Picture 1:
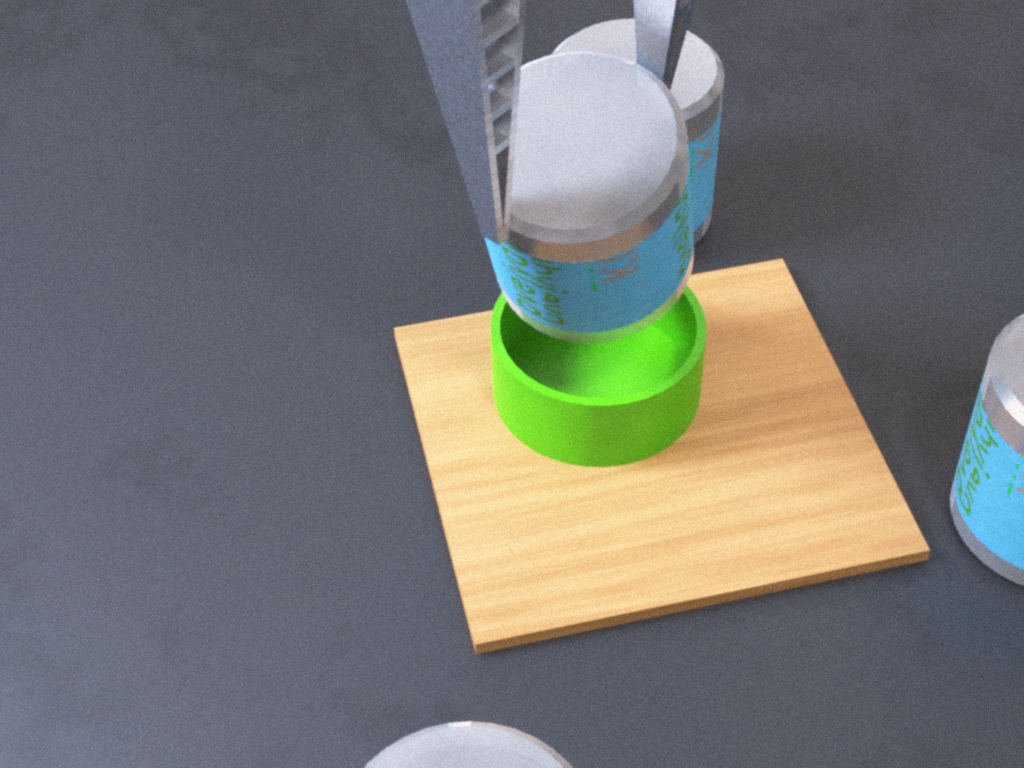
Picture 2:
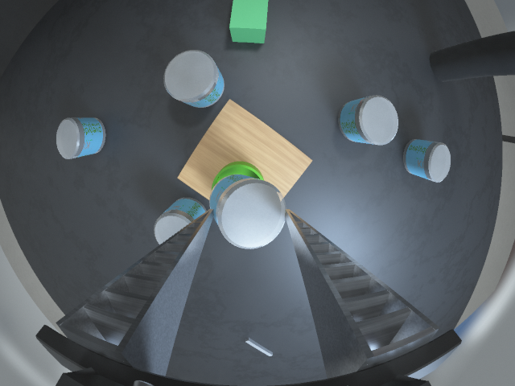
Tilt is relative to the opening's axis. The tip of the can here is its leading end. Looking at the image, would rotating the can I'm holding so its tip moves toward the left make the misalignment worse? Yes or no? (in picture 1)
No
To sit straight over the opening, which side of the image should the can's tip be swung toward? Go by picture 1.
Left
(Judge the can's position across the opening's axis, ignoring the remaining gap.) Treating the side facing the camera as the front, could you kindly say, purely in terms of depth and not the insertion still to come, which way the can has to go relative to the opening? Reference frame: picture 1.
Toward the front
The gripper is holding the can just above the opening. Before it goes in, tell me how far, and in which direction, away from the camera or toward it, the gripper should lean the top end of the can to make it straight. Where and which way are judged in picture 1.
19 degrees, away from the camera
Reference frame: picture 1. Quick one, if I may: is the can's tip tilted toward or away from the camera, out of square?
Away
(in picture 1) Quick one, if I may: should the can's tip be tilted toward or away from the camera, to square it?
Toward
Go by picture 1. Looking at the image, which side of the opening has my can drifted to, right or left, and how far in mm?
Left, 1.2 mm
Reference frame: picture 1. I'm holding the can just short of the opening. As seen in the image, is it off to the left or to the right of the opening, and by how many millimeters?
To the left, 1.2 mm
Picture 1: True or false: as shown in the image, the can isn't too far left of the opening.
False
